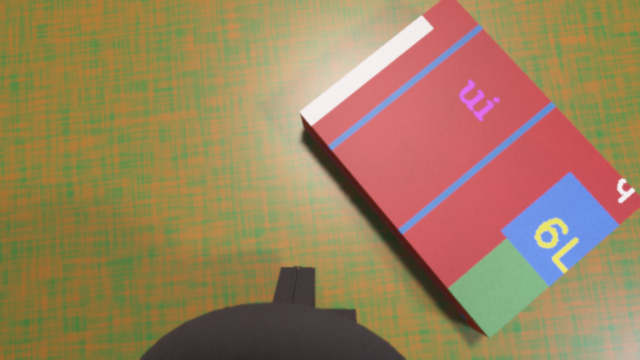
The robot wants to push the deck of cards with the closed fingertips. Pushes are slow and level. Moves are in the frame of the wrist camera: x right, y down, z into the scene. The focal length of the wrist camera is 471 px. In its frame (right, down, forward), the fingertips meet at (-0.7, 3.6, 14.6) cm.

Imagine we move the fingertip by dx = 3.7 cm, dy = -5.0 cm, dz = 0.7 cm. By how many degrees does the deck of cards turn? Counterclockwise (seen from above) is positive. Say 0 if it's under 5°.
-30

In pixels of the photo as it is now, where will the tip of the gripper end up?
(414, 137)

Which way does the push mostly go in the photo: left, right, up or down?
up
